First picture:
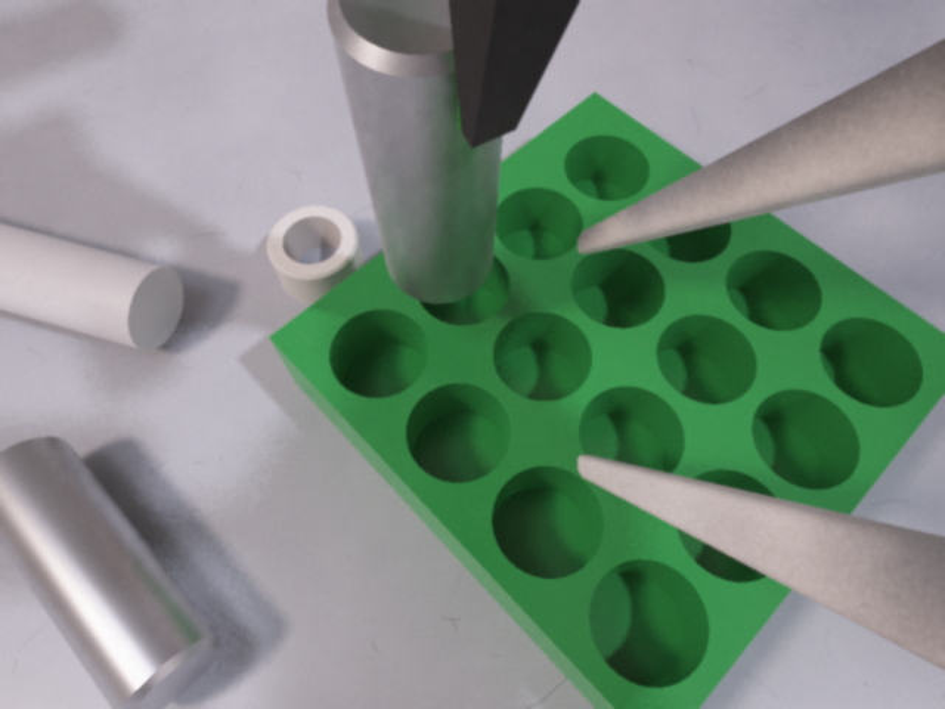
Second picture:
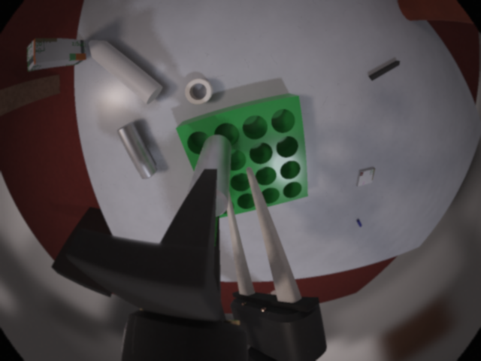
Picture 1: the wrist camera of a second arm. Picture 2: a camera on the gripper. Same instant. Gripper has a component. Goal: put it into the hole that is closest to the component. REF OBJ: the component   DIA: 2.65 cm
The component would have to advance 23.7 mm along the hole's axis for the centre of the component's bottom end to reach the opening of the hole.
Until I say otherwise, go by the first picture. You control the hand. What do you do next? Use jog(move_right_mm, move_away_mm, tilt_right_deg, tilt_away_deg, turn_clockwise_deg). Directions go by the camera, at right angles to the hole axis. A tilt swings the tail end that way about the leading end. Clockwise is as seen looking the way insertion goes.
jog(5.8, 7.2, 0, 6, 0)
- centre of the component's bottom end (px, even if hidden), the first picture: (439, 258)
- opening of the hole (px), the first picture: (462, 284)
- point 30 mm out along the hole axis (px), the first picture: (461, 218)
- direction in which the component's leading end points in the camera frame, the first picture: [-0.01, 0.34, 0.94]
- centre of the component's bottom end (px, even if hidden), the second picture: (217, 146)
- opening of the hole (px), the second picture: (226, 135)
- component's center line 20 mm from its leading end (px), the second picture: (215, 157)
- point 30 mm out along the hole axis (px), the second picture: (226, 144)
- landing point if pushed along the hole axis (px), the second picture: (218, 138)
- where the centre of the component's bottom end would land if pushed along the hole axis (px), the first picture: (443, 306)

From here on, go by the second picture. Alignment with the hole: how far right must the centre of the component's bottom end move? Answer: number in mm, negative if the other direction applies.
7.8

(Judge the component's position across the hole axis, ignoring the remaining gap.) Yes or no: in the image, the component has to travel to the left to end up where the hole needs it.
No
